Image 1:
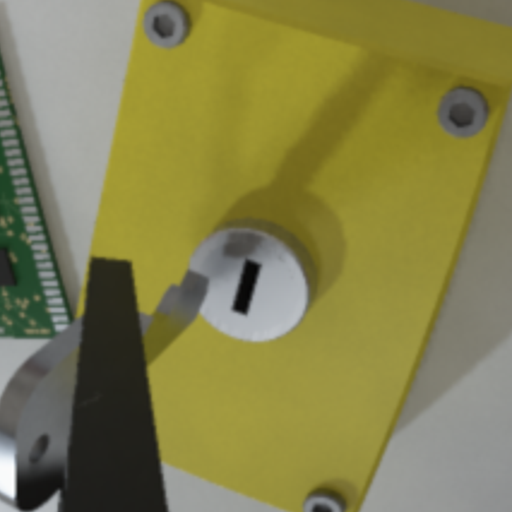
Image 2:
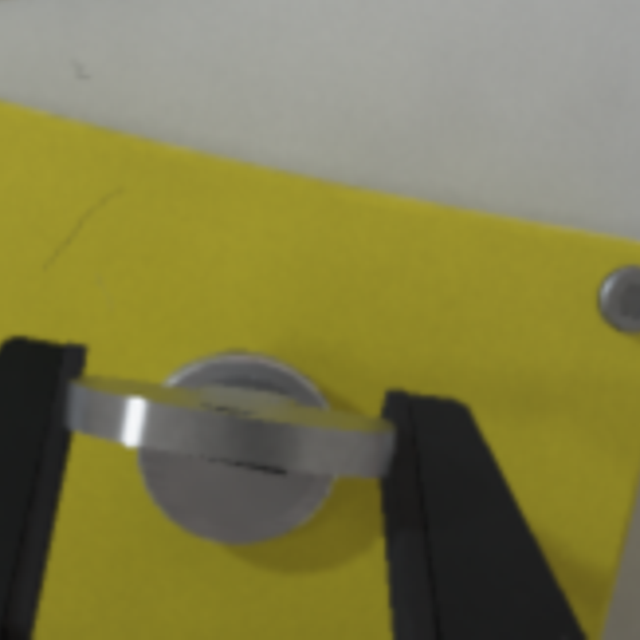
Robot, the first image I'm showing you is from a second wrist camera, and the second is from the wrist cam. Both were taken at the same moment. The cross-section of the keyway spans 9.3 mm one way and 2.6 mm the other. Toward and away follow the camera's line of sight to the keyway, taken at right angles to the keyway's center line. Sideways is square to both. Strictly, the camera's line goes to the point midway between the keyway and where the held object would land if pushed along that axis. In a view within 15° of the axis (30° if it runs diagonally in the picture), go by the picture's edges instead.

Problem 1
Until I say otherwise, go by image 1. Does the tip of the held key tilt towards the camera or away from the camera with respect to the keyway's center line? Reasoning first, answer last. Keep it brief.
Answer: Tip at (201, 283)
30 mm back along its center line: (83, 394)
If it were straight, that would be at (107, 385)
The difference has a component of 23.4 px away from the camera
At about 5.99 px/mm, that's 23.4 / 5.99 = 3.9 mm
Its rear end leans asin(3.9 / 30) = 7° that way, so its tip points towards the camera
=> towards
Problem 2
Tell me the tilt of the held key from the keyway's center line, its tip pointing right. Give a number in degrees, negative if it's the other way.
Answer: 3
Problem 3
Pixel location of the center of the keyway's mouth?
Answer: (246, 287)
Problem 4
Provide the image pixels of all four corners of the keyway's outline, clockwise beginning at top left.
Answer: (245, 258), (262, 264), (247, 316), (231, 310)
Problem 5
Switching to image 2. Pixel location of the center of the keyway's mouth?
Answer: (239, 452)
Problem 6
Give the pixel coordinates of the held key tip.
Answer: (254, 401)
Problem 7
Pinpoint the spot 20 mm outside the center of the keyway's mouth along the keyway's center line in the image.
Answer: (245, 498)
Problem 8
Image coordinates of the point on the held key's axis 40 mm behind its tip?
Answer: (227, 430)
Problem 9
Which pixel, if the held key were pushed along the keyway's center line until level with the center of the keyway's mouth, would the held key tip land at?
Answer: (253, 395)
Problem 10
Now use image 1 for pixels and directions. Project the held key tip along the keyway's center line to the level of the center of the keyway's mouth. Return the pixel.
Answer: (210, 274)
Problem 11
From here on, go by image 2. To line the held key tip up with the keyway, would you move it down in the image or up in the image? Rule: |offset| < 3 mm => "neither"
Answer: down
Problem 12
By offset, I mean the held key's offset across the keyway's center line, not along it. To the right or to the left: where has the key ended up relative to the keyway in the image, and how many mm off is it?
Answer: To the right, 1.3 mm
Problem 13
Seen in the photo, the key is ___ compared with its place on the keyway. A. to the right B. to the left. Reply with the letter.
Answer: A
